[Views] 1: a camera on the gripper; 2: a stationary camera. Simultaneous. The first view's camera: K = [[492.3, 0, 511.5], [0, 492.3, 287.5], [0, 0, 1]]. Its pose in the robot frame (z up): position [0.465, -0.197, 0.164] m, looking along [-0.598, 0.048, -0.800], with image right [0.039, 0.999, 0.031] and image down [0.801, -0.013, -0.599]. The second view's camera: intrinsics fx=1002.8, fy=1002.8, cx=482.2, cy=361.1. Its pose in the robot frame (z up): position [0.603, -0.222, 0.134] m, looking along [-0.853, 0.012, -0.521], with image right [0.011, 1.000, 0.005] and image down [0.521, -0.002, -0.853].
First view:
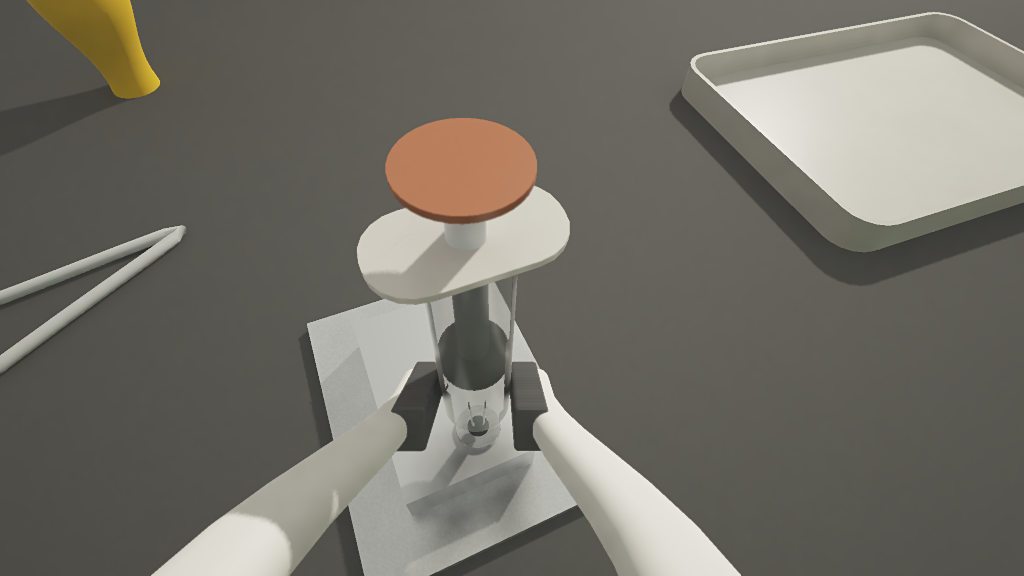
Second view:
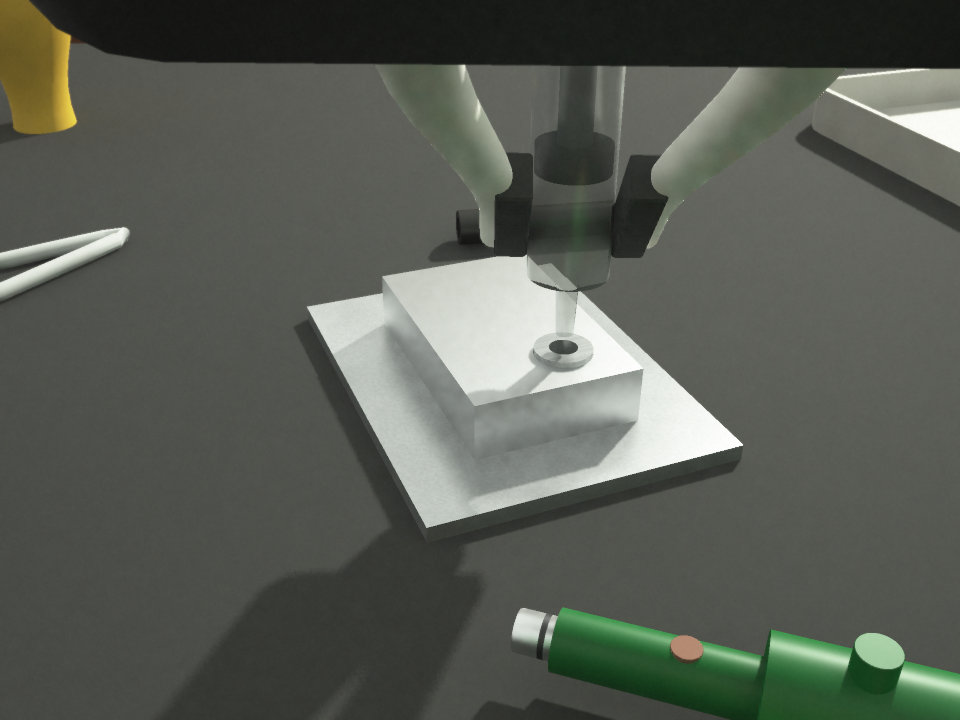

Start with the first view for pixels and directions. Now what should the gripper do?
It's lined up and straight, so slide it straight in.
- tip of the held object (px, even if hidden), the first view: [478, 421]
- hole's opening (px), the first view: [478, 425]
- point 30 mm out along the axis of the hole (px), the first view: [475, 381]
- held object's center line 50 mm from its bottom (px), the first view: [472, 332]
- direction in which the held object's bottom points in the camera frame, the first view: [-0.03, 0.60, 0.80]
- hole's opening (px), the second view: [563, 347]
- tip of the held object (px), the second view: [564, 333]
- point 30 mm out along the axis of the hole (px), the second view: [570, 223]
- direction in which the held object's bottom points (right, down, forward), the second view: [-0.01, 0.85, 0.52]
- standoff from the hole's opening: 3.6 mm
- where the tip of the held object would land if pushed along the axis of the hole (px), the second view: [563, 346]
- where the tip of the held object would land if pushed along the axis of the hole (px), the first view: [478, 425]
